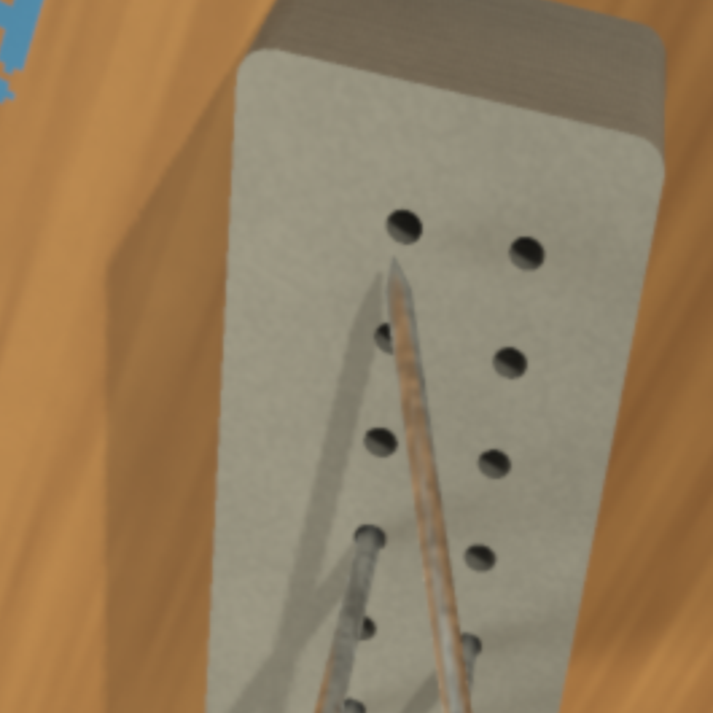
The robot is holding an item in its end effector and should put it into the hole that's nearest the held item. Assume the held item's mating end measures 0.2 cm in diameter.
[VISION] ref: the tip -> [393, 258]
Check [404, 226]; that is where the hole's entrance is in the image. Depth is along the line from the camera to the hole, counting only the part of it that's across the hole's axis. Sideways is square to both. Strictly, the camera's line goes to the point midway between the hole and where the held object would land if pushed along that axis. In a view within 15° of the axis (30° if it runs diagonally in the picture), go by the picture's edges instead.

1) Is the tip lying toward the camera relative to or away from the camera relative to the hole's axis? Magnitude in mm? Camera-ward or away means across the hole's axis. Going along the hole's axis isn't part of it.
Away, 1.8 mm

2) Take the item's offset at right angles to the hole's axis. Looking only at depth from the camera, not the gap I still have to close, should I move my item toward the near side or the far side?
Toward the near side.

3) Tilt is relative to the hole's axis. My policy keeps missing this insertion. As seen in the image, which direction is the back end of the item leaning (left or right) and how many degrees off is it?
Right, 19 degrees

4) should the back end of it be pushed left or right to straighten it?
left

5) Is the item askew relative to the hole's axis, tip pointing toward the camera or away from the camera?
Toward

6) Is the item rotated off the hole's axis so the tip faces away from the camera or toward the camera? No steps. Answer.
Toward
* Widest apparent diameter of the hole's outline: 38 px
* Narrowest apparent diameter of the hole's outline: 33 px
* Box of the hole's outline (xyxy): [385, 209, 422, 244]
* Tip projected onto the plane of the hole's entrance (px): [396, 247]
